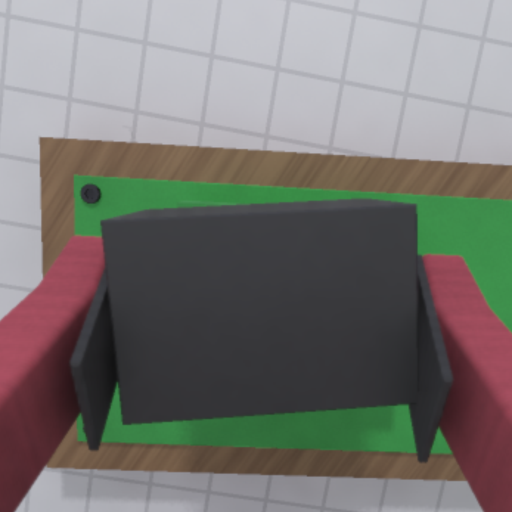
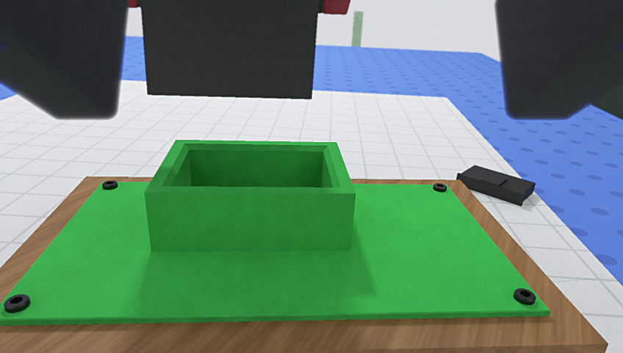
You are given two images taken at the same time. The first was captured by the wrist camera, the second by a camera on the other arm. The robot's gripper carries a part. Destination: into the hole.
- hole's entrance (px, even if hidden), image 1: (291, 295)
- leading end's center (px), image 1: (261, 276)
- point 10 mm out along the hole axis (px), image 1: (292, 301)
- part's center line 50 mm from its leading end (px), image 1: (267, 314)
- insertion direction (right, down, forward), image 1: [-0.05, -0.21, 0.98]
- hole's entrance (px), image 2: (255, 163)
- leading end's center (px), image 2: (231, 85)
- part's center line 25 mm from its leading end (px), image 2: (231, 14)
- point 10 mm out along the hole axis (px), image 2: (254, 137)
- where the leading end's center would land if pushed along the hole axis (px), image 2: (233, 154)
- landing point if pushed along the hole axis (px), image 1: (262, 263)

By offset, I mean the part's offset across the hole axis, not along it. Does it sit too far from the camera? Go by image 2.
Yes.

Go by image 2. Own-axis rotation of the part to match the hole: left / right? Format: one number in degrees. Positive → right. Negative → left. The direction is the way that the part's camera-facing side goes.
-6

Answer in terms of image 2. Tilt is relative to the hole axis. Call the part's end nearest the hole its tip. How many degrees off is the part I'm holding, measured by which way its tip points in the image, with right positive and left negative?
-2°

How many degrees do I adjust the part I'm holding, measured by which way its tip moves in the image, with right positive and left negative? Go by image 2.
2°

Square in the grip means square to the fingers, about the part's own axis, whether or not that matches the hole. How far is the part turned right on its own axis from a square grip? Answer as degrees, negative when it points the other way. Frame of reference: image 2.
6

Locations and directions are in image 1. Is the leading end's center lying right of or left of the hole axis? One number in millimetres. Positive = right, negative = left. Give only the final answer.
-8.4

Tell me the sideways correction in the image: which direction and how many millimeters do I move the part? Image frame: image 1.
Right, 8.4 mm
